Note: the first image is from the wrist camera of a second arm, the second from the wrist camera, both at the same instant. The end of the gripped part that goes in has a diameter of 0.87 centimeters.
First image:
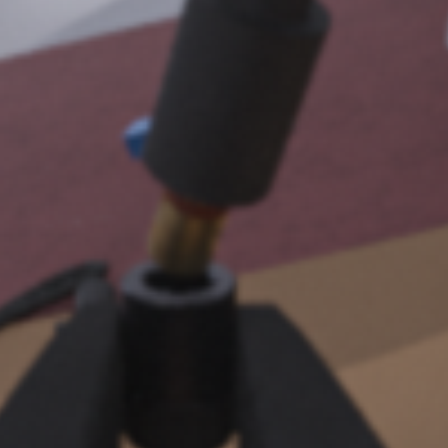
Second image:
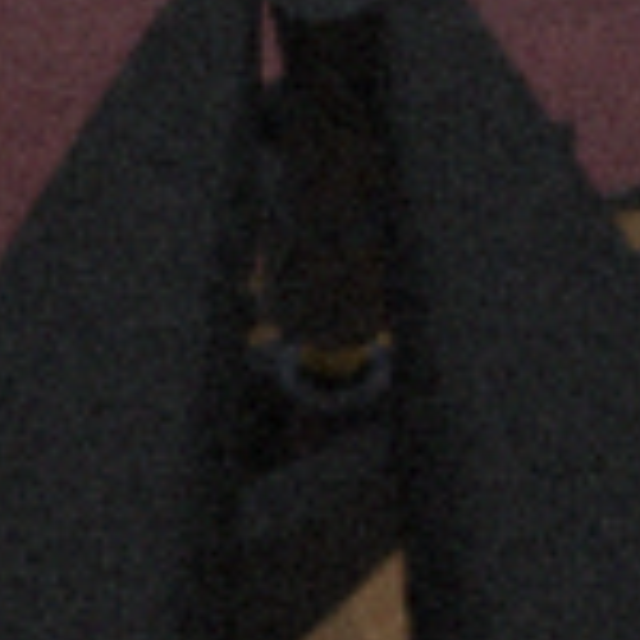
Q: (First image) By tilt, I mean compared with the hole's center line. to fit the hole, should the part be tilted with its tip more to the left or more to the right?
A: right
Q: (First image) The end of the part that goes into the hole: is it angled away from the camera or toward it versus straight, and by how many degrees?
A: Away from the camera, 15.4°
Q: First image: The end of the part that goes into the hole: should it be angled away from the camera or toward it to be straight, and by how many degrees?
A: Toward the camera, 15.4°
